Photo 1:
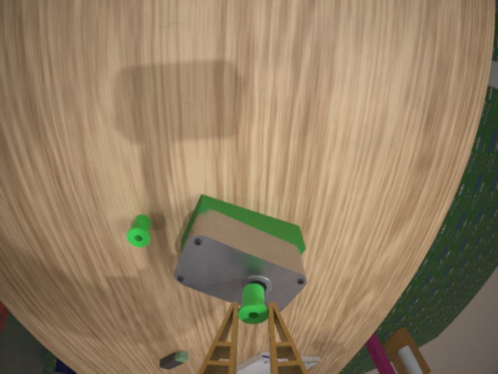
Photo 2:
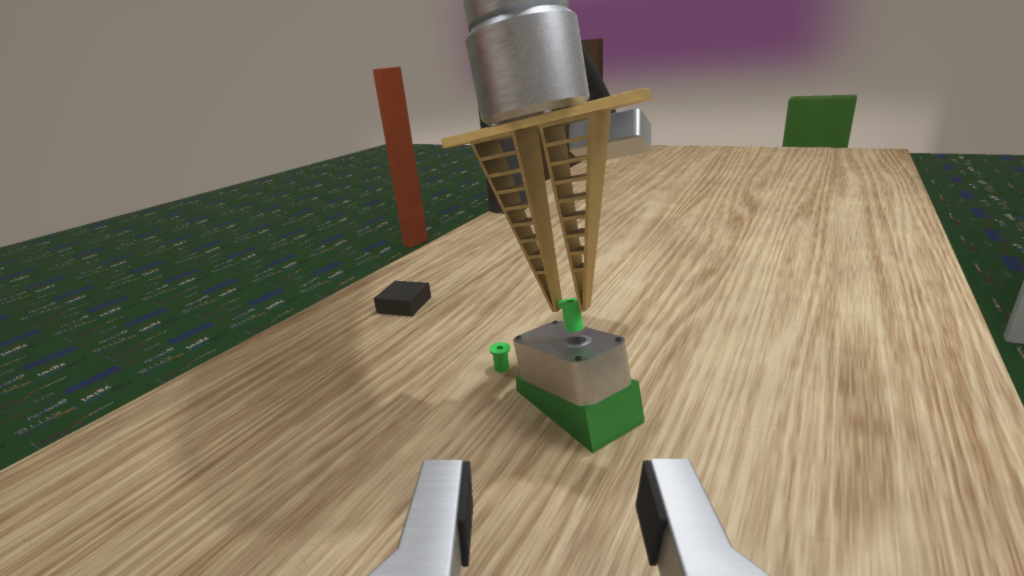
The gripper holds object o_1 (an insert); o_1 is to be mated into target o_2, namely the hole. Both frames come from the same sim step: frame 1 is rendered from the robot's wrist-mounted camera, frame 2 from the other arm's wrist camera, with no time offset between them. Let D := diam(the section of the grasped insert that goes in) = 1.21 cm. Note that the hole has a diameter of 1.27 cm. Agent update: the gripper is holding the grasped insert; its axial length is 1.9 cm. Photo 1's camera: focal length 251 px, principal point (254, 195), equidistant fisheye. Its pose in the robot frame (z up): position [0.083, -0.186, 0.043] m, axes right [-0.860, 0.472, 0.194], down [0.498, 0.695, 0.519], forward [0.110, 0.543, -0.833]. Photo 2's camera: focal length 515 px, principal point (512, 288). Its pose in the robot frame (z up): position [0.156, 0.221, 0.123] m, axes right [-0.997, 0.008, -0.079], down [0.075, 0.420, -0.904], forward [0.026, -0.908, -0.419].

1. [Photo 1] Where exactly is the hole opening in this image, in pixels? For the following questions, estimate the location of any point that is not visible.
(256, 287)
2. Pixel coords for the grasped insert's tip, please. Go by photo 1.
(253, 290)
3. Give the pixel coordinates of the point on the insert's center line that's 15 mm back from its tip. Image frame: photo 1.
(253, 309)
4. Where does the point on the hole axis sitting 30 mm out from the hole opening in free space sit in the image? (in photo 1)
(256, 327)
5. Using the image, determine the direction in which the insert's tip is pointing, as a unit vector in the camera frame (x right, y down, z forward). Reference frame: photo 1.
[0.00, -0.39, 0.92]
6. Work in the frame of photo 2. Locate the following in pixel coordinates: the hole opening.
(576, 340)
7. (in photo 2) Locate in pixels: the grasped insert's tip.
(574, 329)
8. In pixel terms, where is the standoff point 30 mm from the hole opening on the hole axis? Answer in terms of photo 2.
(568, 296)
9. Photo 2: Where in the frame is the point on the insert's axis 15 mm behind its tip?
(571, 306)
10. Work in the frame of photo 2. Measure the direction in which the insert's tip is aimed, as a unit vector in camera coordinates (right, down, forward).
[0.17, 0.97, 0.20]
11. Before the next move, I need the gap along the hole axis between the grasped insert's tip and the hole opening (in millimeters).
6.5 mm
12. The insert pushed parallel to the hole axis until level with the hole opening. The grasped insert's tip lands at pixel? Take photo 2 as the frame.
(576, 338)
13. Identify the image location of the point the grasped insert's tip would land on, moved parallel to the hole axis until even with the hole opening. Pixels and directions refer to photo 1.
(253, 283)
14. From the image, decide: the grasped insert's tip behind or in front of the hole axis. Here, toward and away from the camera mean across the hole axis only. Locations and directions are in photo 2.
behind
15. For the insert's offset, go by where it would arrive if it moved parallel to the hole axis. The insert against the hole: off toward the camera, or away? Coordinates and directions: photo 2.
away
